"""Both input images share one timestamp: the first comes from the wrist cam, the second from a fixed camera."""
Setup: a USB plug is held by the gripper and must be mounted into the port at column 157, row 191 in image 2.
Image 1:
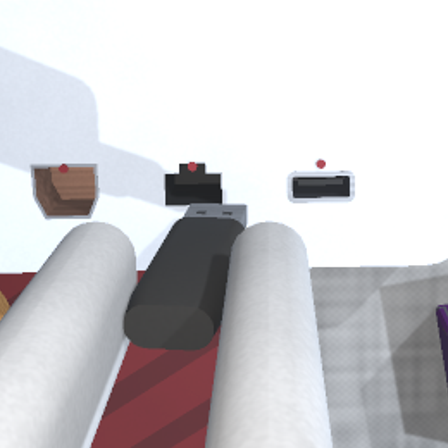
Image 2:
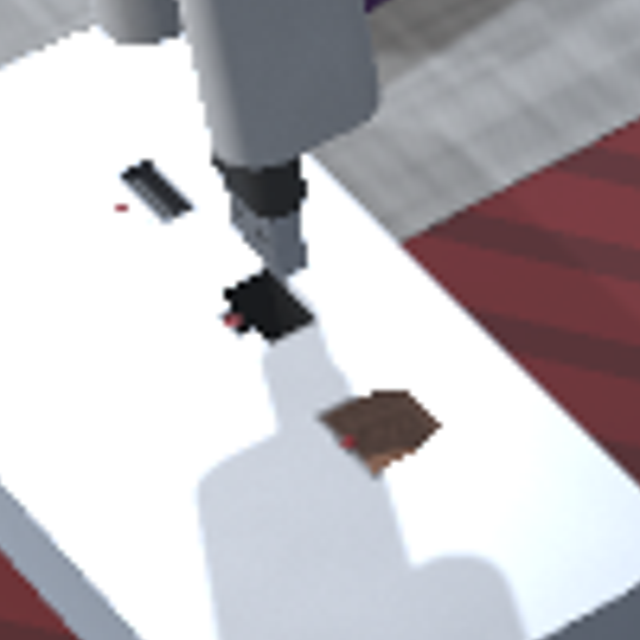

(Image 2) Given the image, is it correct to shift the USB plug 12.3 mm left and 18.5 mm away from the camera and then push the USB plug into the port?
No. Swing the USB plug's back end 2° left and 5° away from the camera, pivoting on its tip. Then make that move, and push it straight in.
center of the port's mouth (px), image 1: x=321, y=187
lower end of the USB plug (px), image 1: x=219, y=213
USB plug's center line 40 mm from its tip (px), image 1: x=178, y=304
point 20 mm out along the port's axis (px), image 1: x=328, y=220
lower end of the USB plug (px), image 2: x=270, y=247
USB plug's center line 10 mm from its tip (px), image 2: x=262, y=192
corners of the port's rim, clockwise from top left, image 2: x=116, y=174, x=148, y=158, x=197, y=208, x=165, y=224
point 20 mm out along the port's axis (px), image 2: x=130, y=74
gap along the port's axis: 3.6 mm
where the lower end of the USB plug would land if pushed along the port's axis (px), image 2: x=274, y=267
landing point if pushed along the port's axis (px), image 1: x=220, y=207
